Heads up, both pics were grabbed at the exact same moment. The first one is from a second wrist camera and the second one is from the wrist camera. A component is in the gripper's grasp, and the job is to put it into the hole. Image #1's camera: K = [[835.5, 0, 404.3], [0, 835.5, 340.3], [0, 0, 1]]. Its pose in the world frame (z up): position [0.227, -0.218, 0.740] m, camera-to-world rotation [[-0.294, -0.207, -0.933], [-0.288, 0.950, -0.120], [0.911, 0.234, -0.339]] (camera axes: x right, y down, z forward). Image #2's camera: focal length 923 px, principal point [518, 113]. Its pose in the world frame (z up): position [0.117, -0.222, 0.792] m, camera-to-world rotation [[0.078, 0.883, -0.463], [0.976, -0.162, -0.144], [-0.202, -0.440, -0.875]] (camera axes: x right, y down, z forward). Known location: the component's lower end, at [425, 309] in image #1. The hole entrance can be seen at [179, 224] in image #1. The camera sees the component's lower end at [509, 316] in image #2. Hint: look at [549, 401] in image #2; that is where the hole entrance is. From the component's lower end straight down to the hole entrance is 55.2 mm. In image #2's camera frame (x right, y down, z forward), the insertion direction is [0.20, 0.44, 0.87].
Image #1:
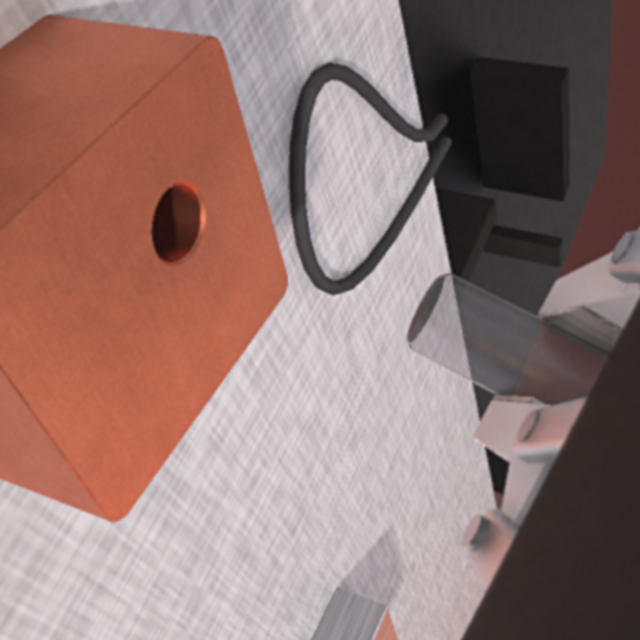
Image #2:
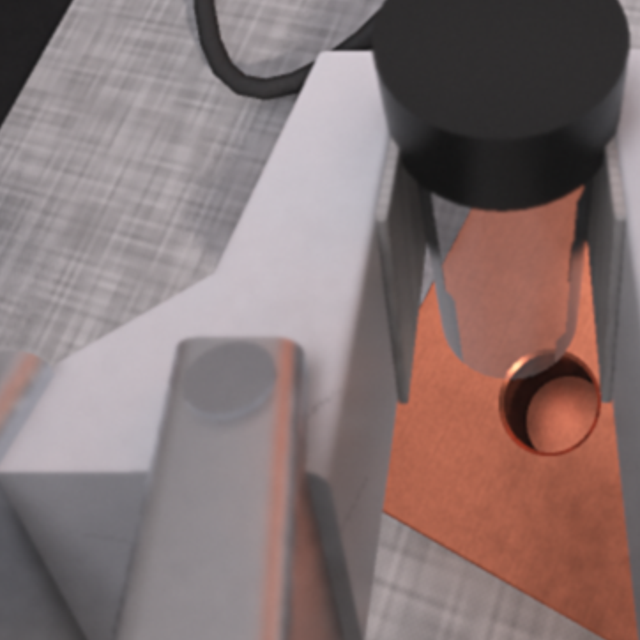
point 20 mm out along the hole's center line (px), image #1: [265, 243]
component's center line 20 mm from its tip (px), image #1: [527, 361]
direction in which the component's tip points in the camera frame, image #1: [-0.87, -0.45, 0.20]
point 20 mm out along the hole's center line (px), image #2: [525, 378]
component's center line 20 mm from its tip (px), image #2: [506, 226]
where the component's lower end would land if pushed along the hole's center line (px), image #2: [580, 399]
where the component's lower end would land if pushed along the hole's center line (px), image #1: [170, 247]
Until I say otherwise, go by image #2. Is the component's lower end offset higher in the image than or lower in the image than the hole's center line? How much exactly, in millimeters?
higher, 0.1 mm
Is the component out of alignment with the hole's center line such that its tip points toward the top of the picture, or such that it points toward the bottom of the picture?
down
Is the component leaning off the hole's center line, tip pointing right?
no
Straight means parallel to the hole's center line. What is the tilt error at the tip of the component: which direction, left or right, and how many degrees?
Left, 11°
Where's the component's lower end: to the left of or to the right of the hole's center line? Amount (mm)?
right, 5.2 mm
